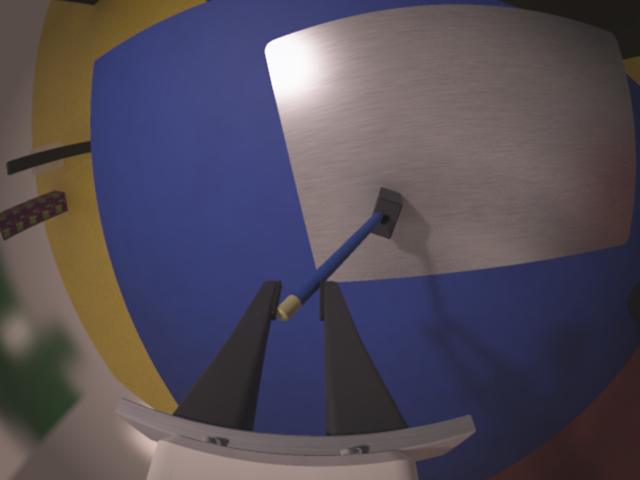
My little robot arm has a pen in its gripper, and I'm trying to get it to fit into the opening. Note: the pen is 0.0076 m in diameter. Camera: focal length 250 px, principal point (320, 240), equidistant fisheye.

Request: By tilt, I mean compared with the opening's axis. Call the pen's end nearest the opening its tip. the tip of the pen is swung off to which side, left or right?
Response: right
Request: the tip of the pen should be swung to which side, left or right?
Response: left
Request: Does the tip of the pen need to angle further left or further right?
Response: Further left
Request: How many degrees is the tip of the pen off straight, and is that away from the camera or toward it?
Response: 10°, toward the camera
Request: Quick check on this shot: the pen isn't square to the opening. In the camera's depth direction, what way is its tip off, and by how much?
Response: Toward the camera, 10°
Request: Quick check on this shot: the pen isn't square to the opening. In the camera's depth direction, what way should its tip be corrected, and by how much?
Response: Away from the camera, 10°
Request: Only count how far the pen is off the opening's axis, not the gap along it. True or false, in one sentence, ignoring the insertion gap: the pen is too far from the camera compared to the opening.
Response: False, it is not too far from the camera.
